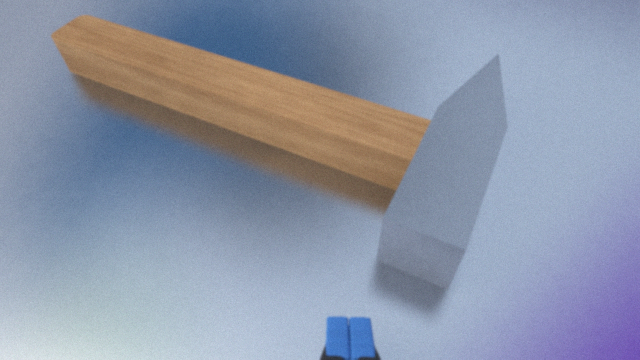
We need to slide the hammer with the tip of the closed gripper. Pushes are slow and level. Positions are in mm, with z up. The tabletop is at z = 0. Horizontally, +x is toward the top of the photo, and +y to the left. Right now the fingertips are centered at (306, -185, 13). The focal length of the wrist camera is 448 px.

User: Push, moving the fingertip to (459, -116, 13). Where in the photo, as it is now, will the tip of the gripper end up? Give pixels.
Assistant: (211, 62)

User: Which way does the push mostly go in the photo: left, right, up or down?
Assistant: up

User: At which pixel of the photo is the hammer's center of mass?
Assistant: (422, 159)

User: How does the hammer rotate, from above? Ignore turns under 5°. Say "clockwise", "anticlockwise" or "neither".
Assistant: clockwise
